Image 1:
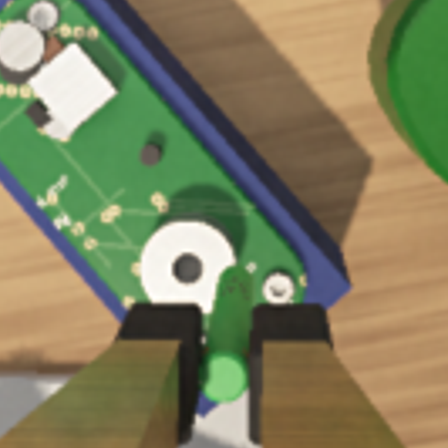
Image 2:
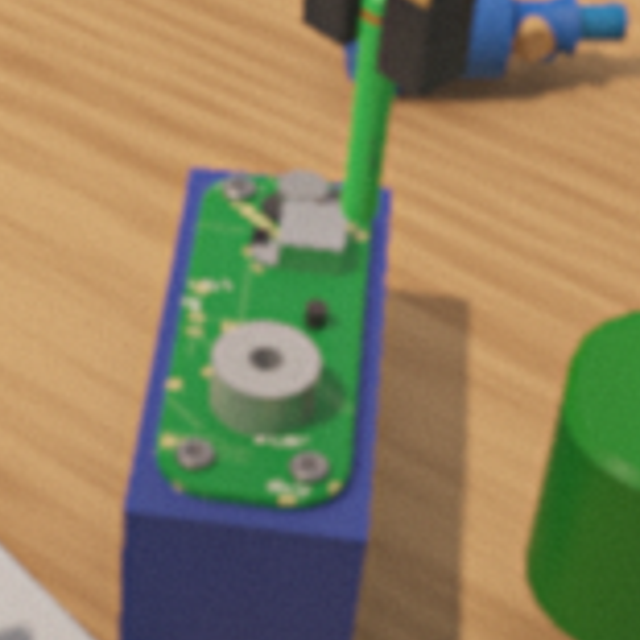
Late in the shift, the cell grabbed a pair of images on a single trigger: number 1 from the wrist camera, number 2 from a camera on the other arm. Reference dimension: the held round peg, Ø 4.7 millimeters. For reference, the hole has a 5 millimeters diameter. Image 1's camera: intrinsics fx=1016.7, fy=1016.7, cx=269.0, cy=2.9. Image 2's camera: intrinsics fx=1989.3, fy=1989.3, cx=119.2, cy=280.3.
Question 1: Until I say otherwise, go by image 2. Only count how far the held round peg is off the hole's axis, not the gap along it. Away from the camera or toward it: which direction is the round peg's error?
Toward the camera.
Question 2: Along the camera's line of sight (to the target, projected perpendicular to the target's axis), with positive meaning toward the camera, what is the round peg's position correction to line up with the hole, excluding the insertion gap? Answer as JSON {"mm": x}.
{"mm": -1.7}
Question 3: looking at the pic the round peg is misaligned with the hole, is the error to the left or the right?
to the right
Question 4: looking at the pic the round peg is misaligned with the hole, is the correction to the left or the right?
to the left
